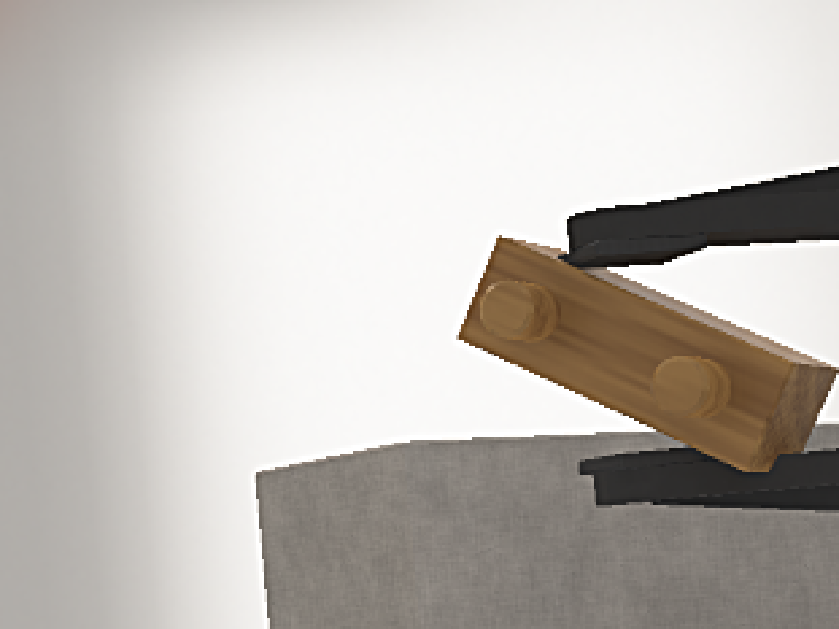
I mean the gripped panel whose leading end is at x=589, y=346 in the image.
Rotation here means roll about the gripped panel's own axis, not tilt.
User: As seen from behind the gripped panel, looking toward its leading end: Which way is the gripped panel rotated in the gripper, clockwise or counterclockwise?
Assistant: Counterclockwise
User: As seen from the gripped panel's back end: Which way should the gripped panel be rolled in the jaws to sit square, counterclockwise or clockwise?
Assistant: Clockwise
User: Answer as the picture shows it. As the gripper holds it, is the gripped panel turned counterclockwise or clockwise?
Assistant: Clockwise
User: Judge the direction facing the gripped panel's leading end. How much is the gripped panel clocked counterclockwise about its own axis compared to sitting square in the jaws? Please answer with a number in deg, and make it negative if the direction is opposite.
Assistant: -30.8
